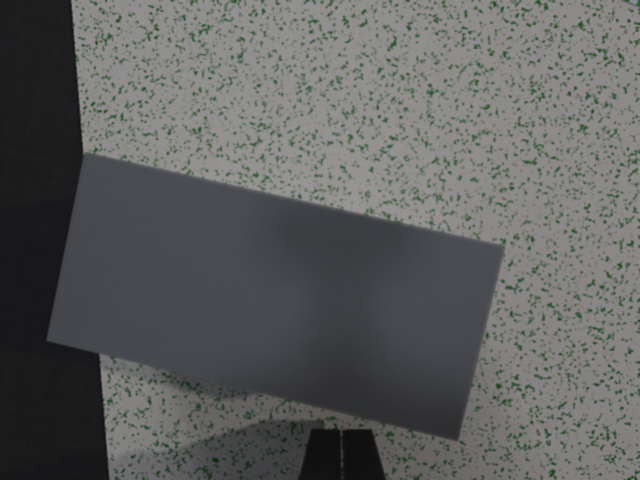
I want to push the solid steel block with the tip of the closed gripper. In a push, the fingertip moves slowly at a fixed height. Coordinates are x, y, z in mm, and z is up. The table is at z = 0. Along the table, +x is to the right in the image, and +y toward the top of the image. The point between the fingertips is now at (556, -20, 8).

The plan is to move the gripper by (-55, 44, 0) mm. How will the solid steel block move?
It slides, and turns clockwise by about 15° (seen from above).

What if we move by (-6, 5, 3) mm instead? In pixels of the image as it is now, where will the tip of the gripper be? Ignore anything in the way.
(318, 450)

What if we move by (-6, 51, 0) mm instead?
(319, 266)
